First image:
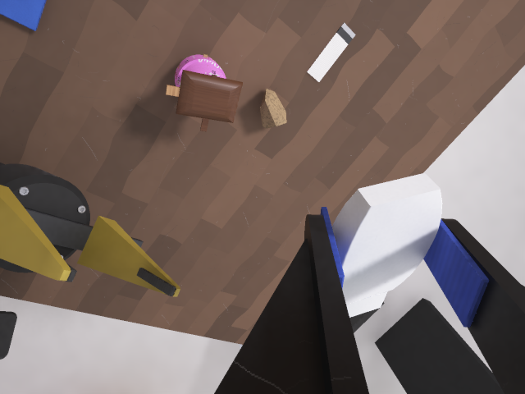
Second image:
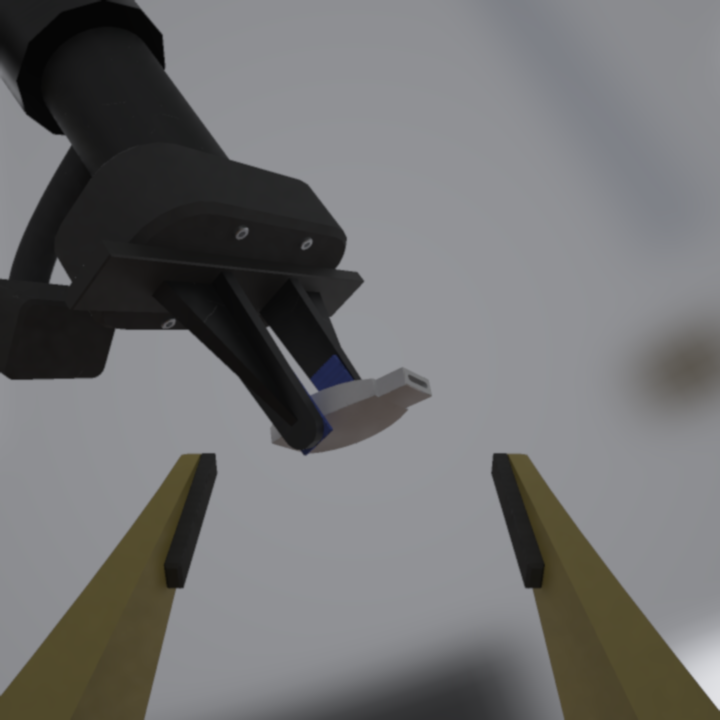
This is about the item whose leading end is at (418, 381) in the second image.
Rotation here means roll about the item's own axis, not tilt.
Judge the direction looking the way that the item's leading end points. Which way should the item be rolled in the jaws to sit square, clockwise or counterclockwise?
clockwise
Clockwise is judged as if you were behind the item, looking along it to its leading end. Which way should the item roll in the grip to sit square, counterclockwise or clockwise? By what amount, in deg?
clockwise, 20 degrees
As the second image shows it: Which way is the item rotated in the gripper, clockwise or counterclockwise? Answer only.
clockwise
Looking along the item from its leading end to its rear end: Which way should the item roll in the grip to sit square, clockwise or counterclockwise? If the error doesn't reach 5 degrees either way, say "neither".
counterclockwise
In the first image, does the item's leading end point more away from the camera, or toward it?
away
